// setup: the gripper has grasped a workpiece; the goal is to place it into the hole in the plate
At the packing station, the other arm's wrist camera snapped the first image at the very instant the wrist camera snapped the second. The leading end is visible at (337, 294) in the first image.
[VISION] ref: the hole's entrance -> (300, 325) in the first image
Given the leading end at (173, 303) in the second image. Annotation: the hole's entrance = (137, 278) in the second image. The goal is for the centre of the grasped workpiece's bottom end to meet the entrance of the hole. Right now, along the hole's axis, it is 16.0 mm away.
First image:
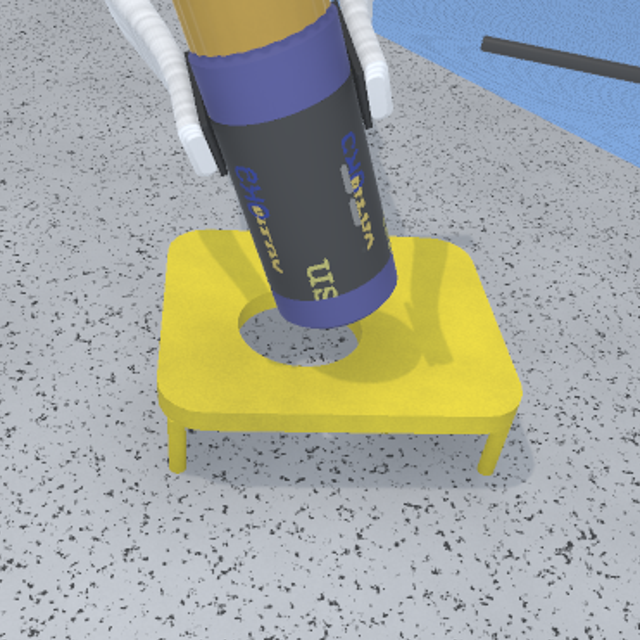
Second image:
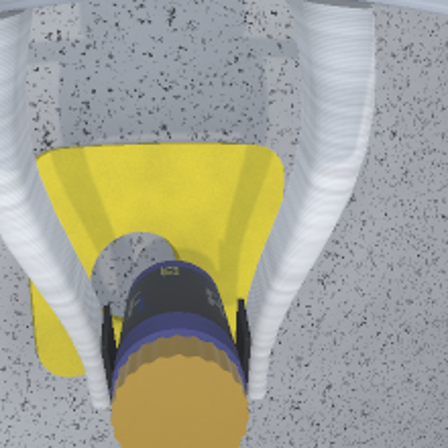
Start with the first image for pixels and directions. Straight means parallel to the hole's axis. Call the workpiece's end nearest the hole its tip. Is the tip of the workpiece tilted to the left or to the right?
The tip is tilted to the right.
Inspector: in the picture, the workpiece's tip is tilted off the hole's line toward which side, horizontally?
Right
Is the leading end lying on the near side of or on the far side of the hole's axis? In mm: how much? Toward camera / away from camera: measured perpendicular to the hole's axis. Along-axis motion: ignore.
4.5 mm to the near side
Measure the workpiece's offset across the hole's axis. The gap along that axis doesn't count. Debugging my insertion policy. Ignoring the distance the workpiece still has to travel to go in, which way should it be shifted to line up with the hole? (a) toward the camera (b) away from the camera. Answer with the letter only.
b
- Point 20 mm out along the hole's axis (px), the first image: (306, 269)
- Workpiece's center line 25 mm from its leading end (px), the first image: (315, 216)
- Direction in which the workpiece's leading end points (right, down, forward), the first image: [0.27, 0.71, 0.65]
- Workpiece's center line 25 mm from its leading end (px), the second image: (175, 327)
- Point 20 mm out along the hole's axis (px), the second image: (155, 294)
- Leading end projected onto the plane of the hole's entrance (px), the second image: (159, 290)
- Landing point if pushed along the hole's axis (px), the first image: (331, 339)
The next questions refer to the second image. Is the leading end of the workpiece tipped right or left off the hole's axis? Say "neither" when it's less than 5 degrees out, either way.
Right
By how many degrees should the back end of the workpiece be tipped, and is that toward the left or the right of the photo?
20.2°, toward the right.
